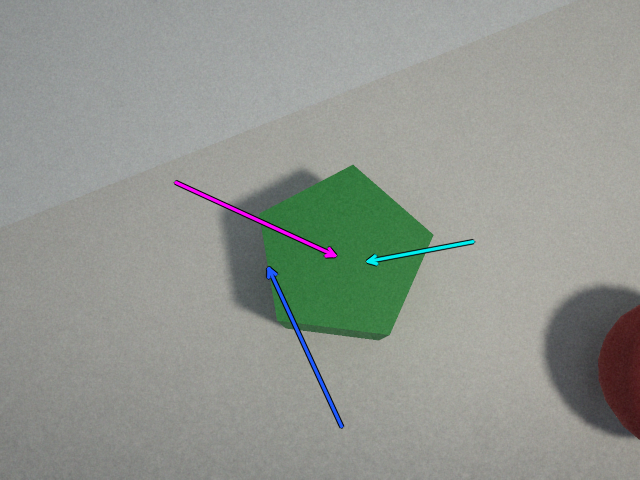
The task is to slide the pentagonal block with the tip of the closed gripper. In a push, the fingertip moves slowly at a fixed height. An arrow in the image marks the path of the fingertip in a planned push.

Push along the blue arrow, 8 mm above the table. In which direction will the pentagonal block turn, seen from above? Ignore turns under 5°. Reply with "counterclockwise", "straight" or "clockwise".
clockwise
